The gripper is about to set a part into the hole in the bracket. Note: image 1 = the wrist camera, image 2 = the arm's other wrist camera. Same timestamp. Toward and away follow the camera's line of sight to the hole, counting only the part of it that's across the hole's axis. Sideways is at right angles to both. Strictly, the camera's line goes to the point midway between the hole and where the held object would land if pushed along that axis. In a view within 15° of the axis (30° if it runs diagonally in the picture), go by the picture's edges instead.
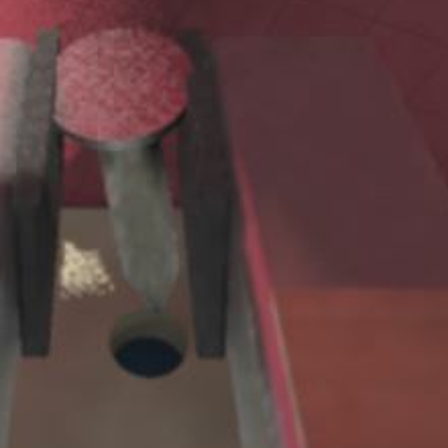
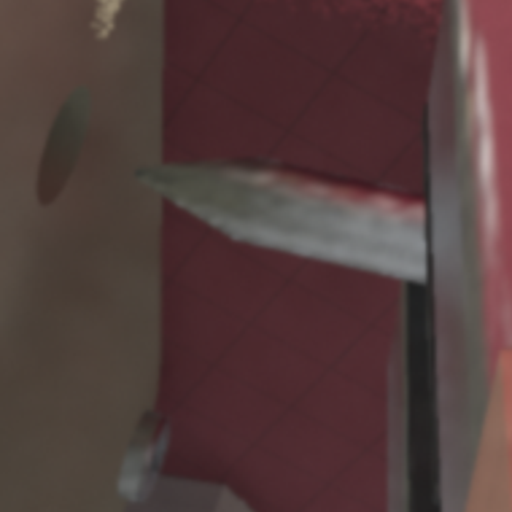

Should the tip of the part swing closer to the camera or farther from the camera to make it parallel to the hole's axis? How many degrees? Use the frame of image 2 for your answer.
closer, 7.0°
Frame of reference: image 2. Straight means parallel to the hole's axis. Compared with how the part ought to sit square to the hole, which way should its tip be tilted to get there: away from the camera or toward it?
Toward it
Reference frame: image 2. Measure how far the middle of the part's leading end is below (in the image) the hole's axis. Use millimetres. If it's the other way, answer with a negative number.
0.5
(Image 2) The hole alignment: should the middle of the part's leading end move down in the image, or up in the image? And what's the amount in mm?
up, 0.5 mm
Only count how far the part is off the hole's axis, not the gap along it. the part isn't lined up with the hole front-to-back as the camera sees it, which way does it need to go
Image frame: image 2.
forward, toward the camera
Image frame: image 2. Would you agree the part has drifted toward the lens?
No
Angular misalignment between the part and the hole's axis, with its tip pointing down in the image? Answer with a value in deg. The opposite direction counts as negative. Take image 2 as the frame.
1.5
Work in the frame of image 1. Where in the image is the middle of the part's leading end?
[159, 310]
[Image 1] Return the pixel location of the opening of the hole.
[148, 341]
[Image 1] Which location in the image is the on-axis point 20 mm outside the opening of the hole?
[151, 200]
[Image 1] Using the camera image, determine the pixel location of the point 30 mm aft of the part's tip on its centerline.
[118, 82]
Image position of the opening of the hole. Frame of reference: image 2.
[64, 144]
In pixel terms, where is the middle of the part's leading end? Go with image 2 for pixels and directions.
[137, 172]
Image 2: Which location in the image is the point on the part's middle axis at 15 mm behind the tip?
[364, 224]
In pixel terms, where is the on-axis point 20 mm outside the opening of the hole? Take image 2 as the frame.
[371, 224]
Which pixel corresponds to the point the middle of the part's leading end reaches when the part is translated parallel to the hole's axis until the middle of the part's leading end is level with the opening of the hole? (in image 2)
[65, 153]
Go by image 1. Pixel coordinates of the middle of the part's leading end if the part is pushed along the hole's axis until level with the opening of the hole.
[158, 341]
